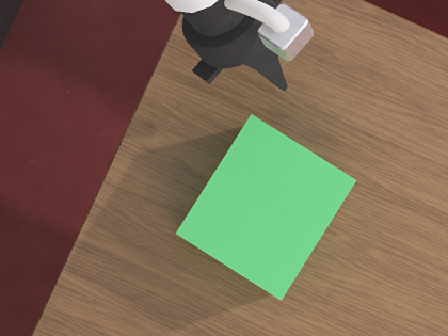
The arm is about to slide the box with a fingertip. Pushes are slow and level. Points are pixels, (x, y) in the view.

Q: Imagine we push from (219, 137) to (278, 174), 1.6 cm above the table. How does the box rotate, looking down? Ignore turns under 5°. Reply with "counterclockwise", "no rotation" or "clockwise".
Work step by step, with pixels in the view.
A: In the view, it goes mostly right.
The center of mass is at (263, 208).
The push's line passes above the center of mass.
Pushing right, above the center of mass, turns it clockwise.
Answer: clockwise
